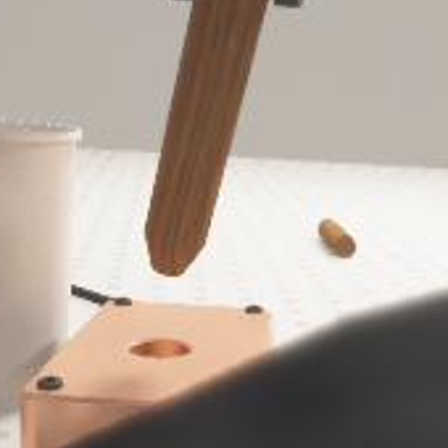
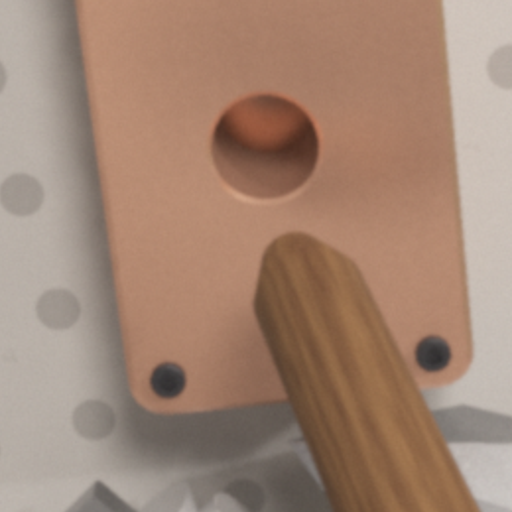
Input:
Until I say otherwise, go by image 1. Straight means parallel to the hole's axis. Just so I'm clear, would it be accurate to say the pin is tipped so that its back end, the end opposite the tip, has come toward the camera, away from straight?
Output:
Yes
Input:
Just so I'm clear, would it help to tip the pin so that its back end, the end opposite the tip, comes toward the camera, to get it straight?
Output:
No
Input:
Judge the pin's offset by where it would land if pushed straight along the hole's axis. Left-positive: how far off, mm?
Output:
-1.4 mm
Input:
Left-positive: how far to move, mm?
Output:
1.4 mm
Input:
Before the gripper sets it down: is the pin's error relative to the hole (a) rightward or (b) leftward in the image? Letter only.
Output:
a
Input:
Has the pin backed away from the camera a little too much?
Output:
No
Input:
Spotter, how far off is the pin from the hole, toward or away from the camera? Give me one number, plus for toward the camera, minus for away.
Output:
+8.5 mm
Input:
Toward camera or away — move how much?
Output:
8.5 mm away from the camera.
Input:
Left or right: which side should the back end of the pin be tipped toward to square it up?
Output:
Left
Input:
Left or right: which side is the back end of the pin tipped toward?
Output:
Right
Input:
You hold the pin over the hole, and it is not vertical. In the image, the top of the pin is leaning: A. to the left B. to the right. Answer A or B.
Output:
B
